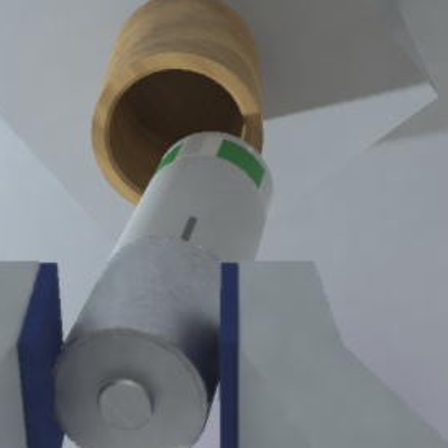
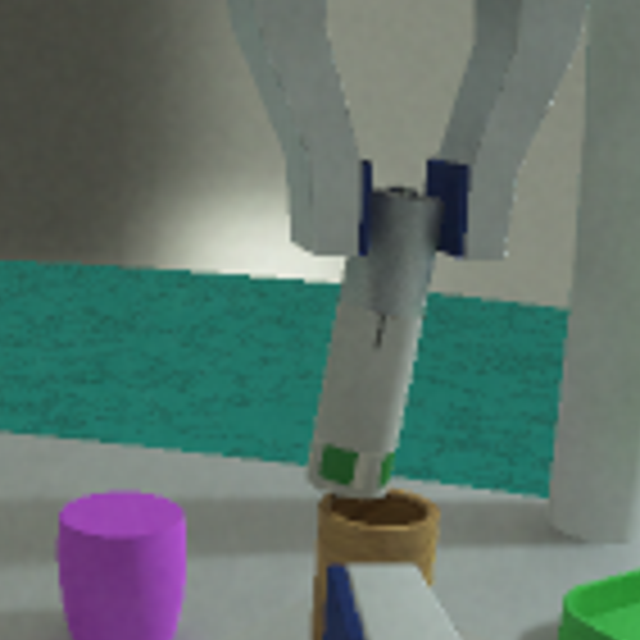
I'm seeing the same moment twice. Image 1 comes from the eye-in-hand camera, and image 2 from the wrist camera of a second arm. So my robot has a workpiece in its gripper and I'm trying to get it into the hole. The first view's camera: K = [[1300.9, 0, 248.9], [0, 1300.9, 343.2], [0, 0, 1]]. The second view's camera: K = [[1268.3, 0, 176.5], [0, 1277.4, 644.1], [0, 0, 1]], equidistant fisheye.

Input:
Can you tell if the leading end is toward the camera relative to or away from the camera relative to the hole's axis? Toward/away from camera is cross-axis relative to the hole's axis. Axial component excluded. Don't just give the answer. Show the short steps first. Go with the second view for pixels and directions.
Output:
The second view: leading end at [345, 485], hole at [379, 507]
The first view: leading end at [214, 187], hole at [177, 137]
Let g be the gap along the axis, d the offset away from the second view's camera, and s the offset to the right in the second view
s ≈ -7.7 mm
In the second view it looks 4.0 mm out along the axis: 0.94 g + 0.35 d + 0.01 s = 4.0
In the first view it looks 6.8 mm out along the axis: 0.33 g + 0.93 d - 0.17 s = 6.8
Solving: g = 2.5 mm, d = 5.0 mm
So: Away
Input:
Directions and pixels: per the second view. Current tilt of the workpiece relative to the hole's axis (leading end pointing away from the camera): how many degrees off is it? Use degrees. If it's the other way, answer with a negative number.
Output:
-2
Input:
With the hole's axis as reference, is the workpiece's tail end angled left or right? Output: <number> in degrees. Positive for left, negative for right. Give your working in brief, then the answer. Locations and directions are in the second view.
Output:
Leading end at [345, 485]
50 mm back along its center line: [389, 262]
If it were straight, that would be at [358, 260]
The difference has a component of 30.6 px right
At about 4.79 px/mm, that's 30.6 / 4.79 = 6.4 mm
Its tail end leans asin(6.4 / 50) = 7° that way, so its leading end points left
So: -7
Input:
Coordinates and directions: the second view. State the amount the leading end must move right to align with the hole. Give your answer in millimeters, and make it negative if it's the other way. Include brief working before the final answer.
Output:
Leading end at [345, 485], hole at [379, 507]
Gap along the axis ≈ 2.4 mm
Pushed straight in, it lands at [344, 496]
Its miss has a component of 35.0 px left
Scale that way ≈ 4.55 px/mm
Offset = 35.0 / 4.55 = 7.7 mm
So: 7.7
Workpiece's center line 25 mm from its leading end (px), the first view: [187, 253]
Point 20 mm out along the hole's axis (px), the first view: [171, 184]
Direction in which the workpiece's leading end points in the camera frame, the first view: [0.13, -0.47, 0.87]
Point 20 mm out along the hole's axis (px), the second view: [385, 418]
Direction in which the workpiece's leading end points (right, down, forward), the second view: [-0.14, 0.89, 0.43]
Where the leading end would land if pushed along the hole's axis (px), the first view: [215, 181]
